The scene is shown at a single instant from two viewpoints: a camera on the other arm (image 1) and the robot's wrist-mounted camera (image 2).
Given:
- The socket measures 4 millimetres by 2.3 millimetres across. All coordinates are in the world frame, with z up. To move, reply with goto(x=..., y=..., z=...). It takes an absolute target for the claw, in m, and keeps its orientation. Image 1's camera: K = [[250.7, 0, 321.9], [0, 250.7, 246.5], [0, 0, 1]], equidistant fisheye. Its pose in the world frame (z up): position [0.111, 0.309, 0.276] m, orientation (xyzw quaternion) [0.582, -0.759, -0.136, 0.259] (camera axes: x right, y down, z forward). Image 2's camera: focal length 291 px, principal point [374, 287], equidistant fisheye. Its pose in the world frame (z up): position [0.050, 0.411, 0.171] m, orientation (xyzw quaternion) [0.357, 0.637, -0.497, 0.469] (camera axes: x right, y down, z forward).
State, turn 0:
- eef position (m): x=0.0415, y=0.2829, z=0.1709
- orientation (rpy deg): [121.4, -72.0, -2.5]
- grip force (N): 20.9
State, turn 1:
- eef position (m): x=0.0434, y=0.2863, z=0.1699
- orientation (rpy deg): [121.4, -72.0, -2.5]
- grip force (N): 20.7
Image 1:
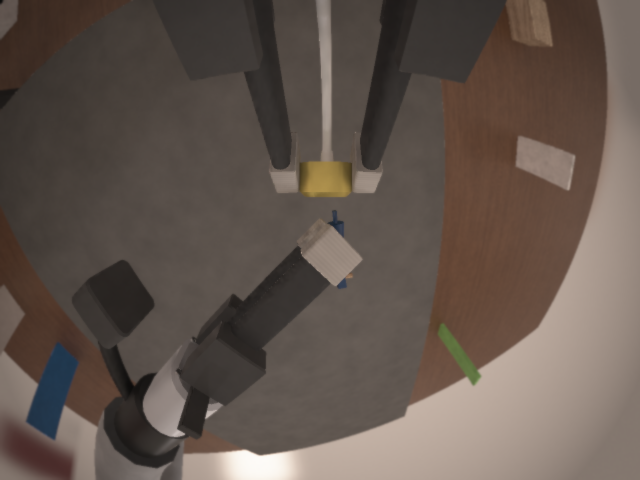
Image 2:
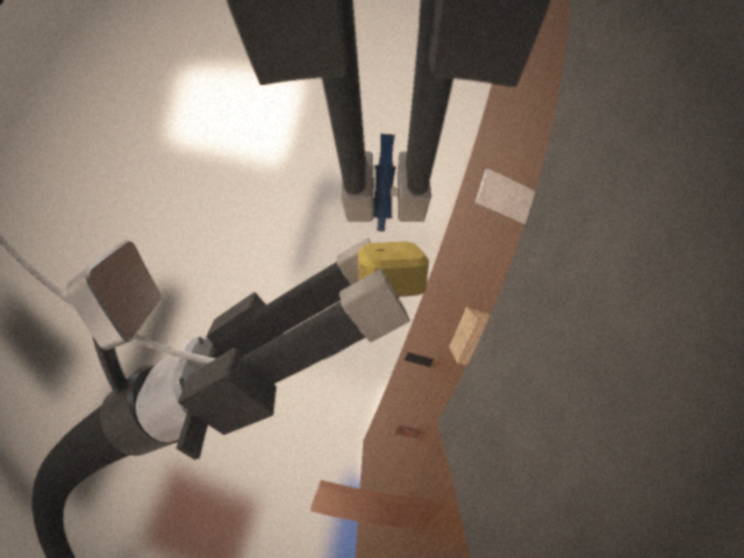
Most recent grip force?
20.7 N
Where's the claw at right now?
x=0.0434, y=0.2863, z=0.1699
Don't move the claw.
goto(x=0.0434, y=0.2863, z=0.1699)
